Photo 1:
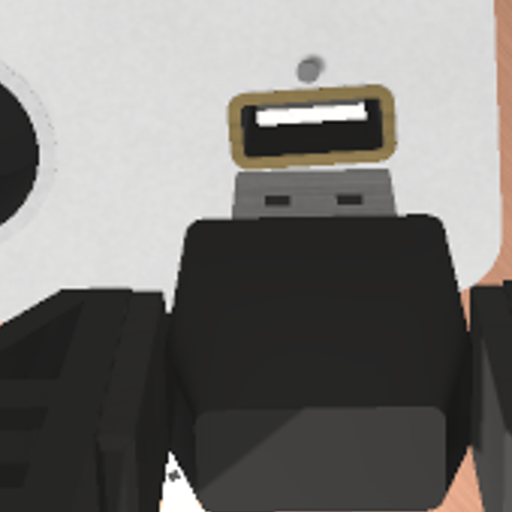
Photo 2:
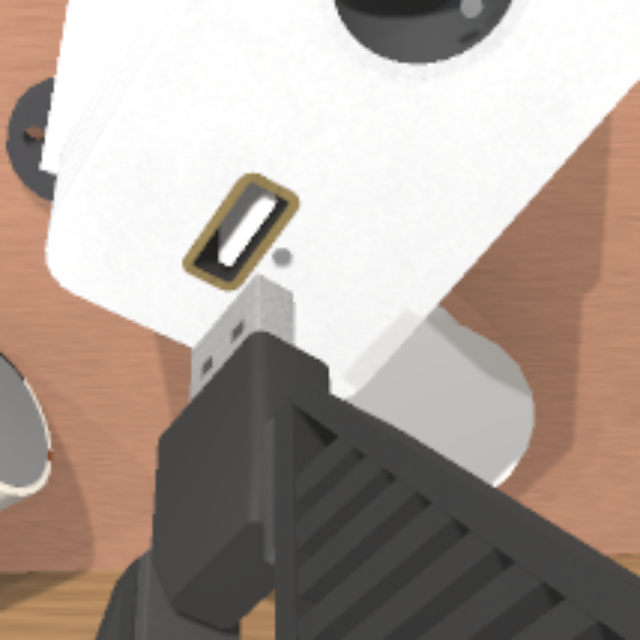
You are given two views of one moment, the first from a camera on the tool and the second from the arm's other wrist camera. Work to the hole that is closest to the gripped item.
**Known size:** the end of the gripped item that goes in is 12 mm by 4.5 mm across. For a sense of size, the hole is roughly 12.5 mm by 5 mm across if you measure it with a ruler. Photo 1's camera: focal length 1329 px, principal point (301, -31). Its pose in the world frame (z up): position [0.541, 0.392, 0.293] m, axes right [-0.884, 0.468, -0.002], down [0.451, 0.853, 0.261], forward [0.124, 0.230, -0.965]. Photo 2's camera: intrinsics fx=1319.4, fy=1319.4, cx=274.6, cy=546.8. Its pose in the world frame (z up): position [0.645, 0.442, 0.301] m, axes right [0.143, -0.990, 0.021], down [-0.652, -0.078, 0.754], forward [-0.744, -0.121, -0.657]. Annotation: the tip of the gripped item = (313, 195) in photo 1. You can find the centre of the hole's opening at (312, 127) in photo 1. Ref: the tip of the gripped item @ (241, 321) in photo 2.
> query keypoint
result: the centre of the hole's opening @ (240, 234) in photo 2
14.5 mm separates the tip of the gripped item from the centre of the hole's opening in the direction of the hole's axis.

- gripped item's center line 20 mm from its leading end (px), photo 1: (317, 330)
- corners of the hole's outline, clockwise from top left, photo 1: (239, 105), (380, 96), (384, 149), (244, 158)
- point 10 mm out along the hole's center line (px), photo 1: (312, 173)
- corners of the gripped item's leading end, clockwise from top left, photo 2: (257, 271), (294, 292), (227, 368), (190, 349)
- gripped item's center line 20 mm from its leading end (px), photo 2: (240, 463)
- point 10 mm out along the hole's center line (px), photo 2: (240, 292)
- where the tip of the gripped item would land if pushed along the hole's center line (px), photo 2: (241, 235)
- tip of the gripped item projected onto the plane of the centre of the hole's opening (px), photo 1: (312, 125)
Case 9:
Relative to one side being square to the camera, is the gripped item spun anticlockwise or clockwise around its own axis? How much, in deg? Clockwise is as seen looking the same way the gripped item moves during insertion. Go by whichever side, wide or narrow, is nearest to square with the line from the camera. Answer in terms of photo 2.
clockwise, 34 degrees
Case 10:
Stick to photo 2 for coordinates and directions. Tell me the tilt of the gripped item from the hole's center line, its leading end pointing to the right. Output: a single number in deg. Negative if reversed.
0
